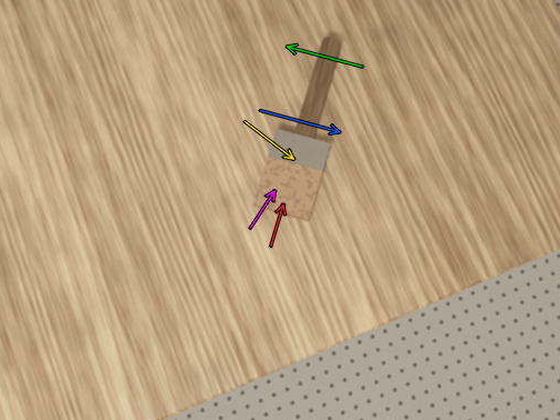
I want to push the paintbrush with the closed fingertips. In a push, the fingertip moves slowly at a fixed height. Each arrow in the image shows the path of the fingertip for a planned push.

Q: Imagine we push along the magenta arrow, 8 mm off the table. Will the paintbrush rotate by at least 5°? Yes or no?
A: No
